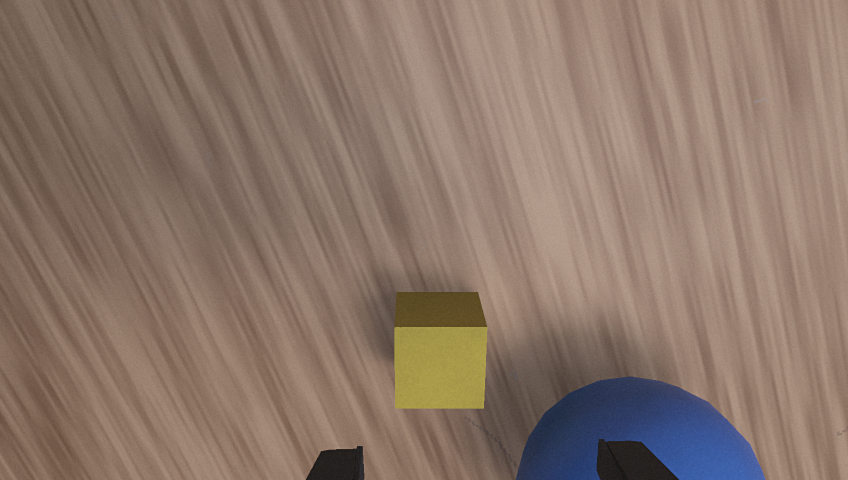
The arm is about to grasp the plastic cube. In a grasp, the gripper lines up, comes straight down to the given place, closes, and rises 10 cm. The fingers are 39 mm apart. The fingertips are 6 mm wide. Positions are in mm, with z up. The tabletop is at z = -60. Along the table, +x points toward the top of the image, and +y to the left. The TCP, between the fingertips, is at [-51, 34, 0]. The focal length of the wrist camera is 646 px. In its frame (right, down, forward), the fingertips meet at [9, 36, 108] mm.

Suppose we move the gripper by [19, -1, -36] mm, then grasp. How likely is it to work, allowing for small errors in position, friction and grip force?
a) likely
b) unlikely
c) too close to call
b

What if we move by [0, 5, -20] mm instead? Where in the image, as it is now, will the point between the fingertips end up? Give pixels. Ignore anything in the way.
[443, 395]

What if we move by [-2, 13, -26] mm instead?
[405, 390]

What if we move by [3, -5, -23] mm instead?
[495, 370]

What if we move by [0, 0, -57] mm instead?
[457, 316]
